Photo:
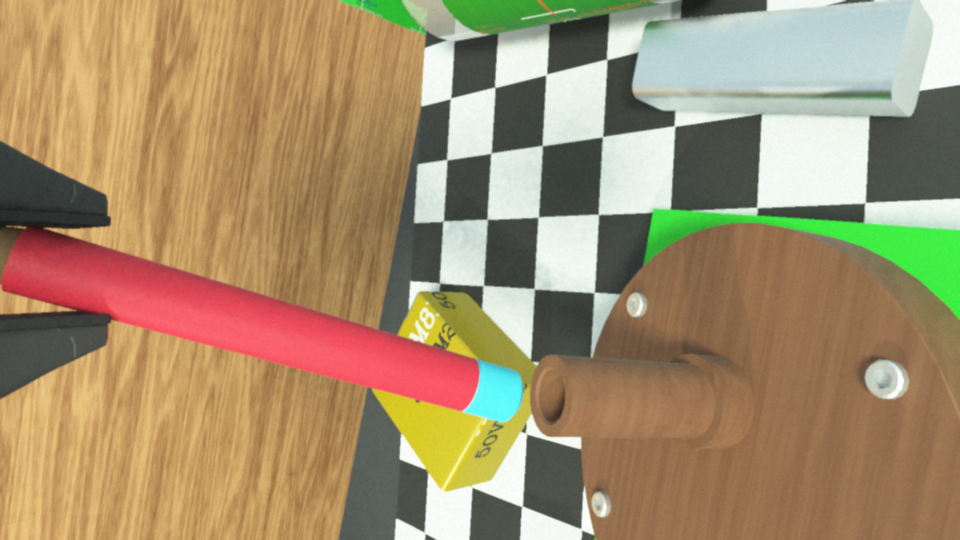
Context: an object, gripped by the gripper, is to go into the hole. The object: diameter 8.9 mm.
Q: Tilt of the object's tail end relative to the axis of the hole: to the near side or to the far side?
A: near side
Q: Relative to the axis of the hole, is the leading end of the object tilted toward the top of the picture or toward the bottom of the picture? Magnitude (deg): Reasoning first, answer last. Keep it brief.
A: Leading end at x=512, y=397
50 mm back along its center line: x=209, y=311
If it were straight, that would be at x=192, y=386
The difference has a component of 74.9 px toward the top of the picture
At about 7.28 px/mm, that's 74.9 / 7.28 = 10.3 mm
Its tail end leans asin(10.3 / 50) = 12° that way, so its leading end points toward the bottom of the picture
Answer: down, 12°
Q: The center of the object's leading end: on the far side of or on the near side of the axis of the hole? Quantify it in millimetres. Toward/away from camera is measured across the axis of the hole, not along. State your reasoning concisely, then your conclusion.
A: Leading end at x=512, y=397, hole at x=549, y=395
Gap along the axis ≈ 9.7 mm
Pushed straight in, it lands at x=561, y=398
Its miss has a component of 11.3 px to the near side
Scale that way ≈ 2.93 px/mm
Offset = 11.3 / 2.93 = 3.9 mm
Answer: near side, 3.9 mm
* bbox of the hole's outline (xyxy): [536, 369, 563, 422]
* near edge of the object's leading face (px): x=522, y=397
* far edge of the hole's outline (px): x=536, y=395
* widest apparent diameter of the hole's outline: 53 px
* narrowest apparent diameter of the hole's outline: 27 px
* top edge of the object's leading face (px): x=516, y=377
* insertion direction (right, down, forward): [0.91, 0.11, 0.40]
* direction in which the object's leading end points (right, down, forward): [0.86, 0.32, 0.39]
